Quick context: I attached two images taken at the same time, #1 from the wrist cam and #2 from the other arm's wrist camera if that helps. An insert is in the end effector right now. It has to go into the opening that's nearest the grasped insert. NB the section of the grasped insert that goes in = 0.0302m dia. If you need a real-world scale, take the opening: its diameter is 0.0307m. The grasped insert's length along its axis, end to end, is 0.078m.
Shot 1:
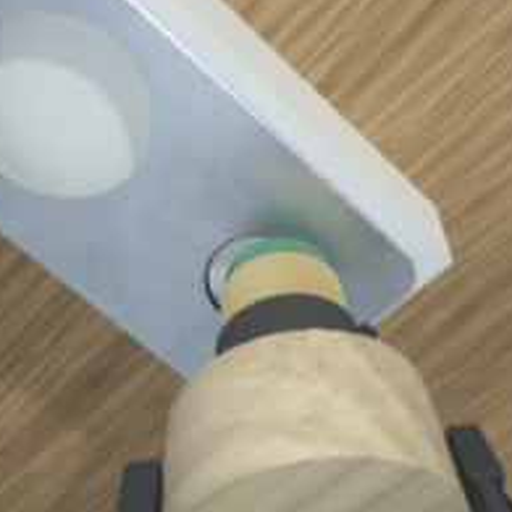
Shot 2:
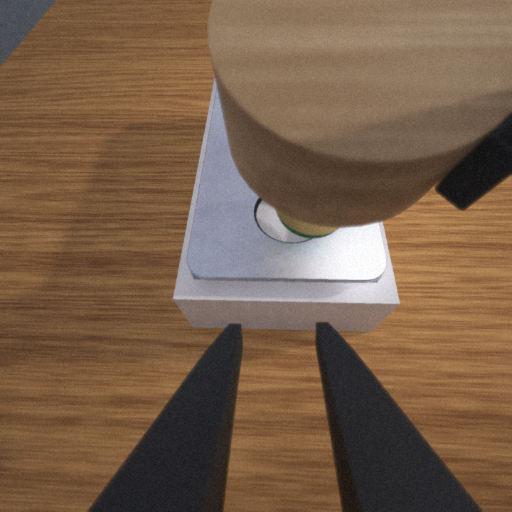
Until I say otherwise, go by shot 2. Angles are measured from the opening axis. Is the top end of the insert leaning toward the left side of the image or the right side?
Right side

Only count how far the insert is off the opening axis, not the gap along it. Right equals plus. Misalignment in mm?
8.1 mm

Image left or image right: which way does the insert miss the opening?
Image right

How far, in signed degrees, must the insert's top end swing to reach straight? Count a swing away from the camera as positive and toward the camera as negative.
+14.0°

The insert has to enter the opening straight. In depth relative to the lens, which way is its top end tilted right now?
Toward the lens

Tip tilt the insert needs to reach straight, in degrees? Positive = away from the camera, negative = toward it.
-14.0°
